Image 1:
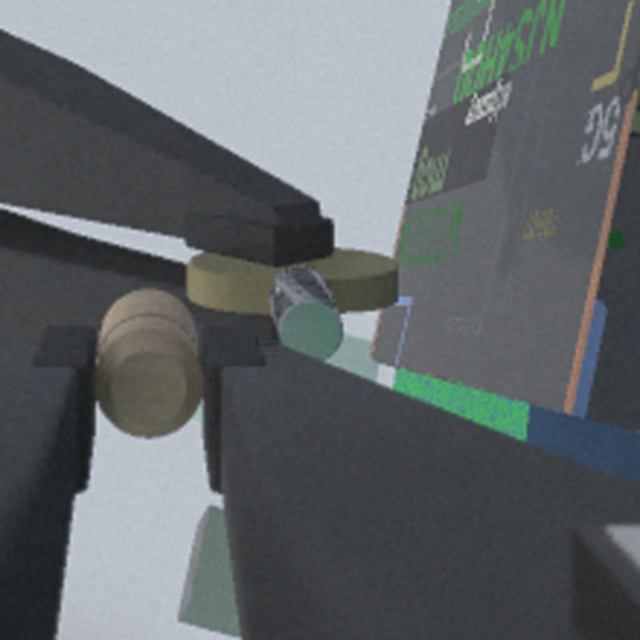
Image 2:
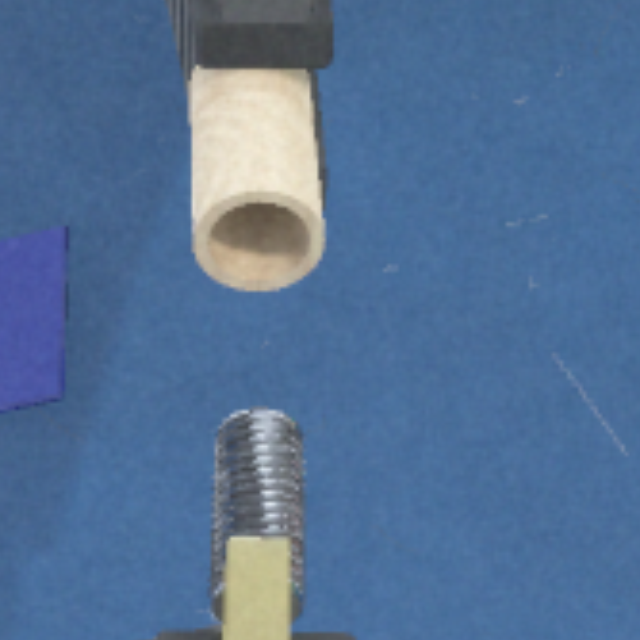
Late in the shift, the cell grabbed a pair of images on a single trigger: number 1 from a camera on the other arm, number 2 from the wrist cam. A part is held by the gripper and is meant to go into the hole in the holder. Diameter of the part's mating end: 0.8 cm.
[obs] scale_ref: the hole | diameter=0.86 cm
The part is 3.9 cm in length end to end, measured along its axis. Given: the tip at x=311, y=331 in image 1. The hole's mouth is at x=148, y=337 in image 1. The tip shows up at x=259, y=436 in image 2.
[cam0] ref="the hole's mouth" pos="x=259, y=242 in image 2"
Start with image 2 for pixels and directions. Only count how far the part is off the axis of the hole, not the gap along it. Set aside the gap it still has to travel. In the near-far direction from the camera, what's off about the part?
It's too far from the camera.
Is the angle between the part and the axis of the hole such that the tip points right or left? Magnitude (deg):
3 degrees right
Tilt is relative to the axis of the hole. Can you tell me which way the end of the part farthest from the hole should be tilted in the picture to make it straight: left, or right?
Right
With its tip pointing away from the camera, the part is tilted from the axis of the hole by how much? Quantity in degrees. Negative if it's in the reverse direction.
-1
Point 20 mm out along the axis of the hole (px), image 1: x=148, y=305
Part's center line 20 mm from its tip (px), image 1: x=297, y=292
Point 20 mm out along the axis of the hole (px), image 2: x=269, y=411
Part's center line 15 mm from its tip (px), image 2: x=257, y=569
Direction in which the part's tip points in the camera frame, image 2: [0.01, -0.68, 0.74]
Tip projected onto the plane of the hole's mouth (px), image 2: x=257, y=403
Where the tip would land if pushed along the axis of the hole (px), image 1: x=315, y=338
